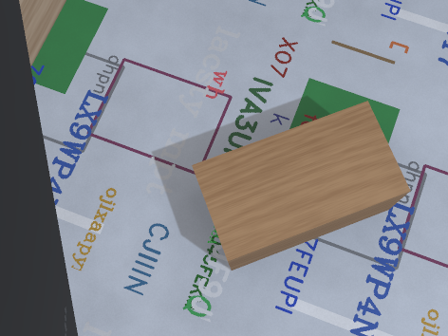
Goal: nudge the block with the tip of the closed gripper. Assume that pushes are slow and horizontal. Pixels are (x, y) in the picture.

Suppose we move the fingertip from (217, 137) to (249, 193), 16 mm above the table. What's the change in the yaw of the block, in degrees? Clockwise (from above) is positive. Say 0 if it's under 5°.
-22
